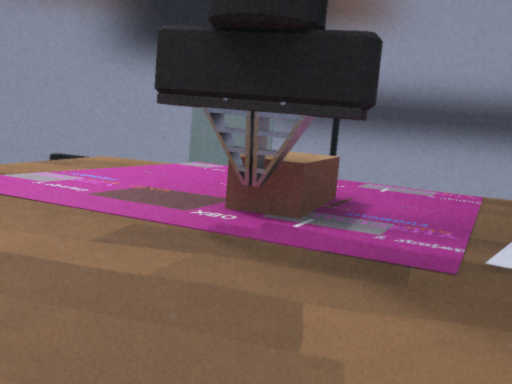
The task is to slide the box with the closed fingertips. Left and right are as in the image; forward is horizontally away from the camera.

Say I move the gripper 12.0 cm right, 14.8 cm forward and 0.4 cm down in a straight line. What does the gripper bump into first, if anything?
The box
